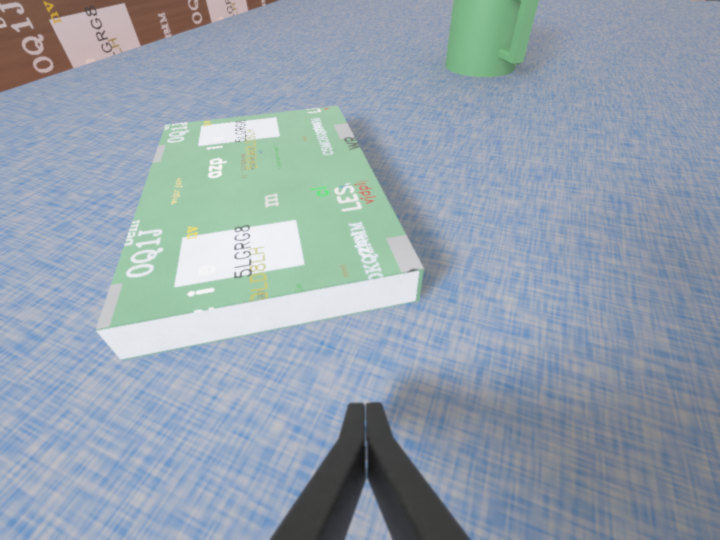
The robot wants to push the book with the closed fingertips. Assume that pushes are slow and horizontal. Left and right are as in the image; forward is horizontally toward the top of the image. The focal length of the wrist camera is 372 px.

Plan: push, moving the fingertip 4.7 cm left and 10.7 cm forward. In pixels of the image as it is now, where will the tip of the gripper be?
(275, 223)

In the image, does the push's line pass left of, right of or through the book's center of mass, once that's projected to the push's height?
Through it

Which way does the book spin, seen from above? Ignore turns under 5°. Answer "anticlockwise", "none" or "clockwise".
none
